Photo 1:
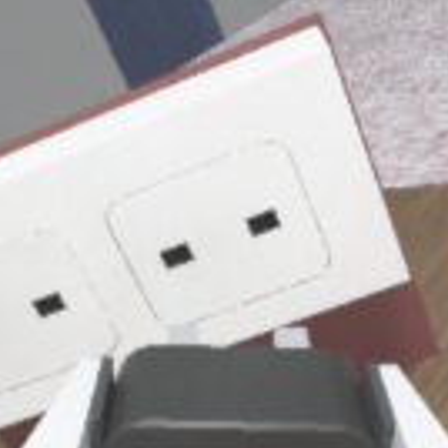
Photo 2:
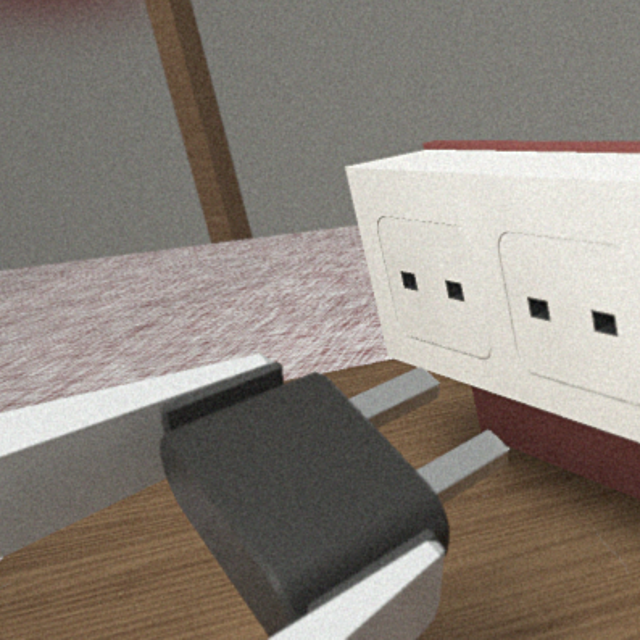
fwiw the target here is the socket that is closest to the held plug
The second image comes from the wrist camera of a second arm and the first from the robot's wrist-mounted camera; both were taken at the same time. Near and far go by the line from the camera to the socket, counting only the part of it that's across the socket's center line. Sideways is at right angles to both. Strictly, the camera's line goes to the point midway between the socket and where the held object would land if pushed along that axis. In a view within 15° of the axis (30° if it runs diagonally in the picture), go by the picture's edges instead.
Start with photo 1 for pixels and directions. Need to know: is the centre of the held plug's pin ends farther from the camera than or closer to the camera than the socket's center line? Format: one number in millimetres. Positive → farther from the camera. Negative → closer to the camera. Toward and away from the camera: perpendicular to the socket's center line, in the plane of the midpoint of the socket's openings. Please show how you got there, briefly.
Photo 1: tip at x=237, y=333, socket at x=219, y=239
Photo 2: tip at x=464, y=412, socket at x=570, y=315
Let g be the gap along the axis, d the offset away from photo 1's camera, and s the offset to the right in photo 1
s ≈ 3.5 mm
In photo 1 it looks 19.4 mm out along the axis: 0.4 g + 0.92 d - 0.02 s = 19.4
In photo 2 it looks 26.2 mm out along the axis: 0.81 g + 0.43 d - 0.4 s = 26.2
Solving: g = 29.7 mm, d = 8.3 mm
Answer: 8.3

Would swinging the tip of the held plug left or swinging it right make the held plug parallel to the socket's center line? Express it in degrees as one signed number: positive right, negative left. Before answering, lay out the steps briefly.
Tip at x=237, y=333
30 mm back along its center line: x=239, y=418
If it were straight, that would be at x=239, y=418
The difference has a component of 0.0 px right
At about 5.66 px/mm, that's 0.0 / 5.66 = 0.0 mm
Its tail end leans asin(0.0 / 30) = 0° that way
Answer: 0

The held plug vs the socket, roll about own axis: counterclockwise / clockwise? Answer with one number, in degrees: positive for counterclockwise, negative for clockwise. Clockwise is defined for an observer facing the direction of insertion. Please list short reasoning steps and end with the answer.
Across its tip, its midline runs from x=168, y=331 to x=304, y=334
Matched to the socket, that would run from x=174, y=355 to x=300, y=310
So it's rolled about 25° clockwise
Answer: -25
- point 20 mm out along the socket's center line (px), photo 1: x=219, y=277
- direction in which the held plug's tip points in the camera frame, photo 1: [-0.02, -0.46, 0.89]
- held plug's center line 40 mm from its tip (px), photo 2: x=244, y=529
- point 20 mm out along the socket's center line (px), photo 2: x=496, y=350
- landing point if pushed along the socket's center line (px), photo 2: x=577, y=352
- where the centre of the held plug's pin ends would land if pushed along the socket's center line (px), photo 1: x=235, y=270

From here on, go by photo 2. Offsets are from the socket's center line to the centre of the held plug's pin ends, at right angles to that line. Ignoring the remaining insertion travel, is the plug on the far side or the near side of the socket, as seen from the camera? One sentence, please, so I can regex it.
It is on the far side.

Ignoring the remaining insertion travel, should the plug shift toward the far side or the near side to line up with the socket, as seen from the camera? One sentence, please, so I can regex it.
It should shift toward the near side.
